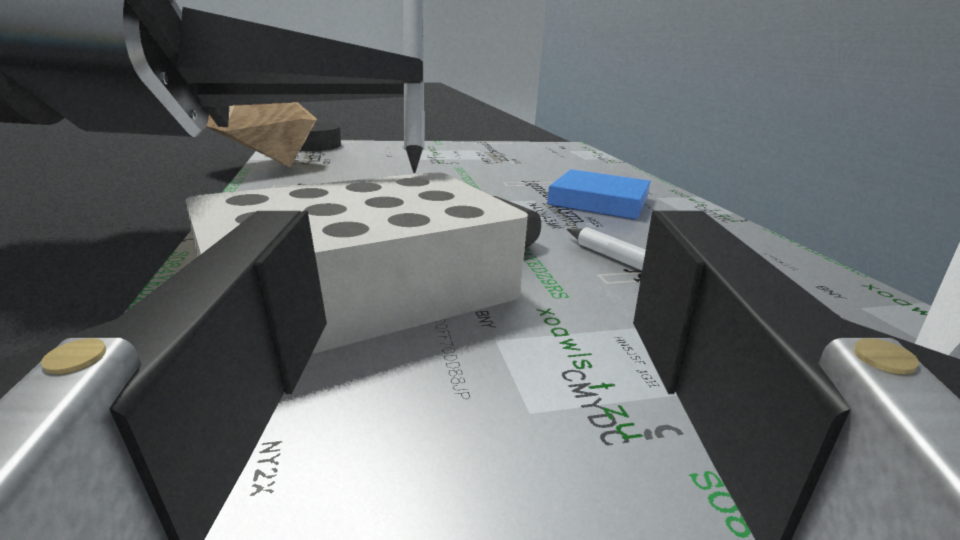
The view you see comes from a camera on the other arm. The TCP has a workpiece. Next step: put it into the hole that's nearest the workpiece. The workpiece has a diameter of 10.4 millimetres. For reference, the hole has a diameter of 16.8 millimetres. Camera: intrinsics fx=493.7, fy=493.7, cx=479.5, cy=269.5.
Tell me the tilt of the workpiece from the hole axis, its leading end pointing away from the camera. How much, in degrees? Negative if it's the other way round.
-34
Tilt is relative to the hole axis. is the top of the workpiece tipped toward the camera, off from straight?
no
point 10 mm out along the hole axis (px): x=412, y=161
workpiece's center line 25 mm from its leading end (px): x=414, y=126
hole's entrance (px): x=412, y=182
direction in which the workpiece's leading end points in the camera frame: [0.03, 0.99, -0.16]
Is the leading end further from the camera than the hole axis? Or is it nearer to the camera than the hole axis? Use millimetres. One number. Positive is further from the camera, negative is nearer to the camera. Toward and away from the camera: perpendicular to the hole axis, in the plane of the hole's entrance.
6.1
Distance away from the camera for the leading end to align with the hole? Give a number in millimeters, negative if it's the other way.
-6.1
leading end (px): x=414, y=173
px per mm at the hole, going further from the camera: 0.5
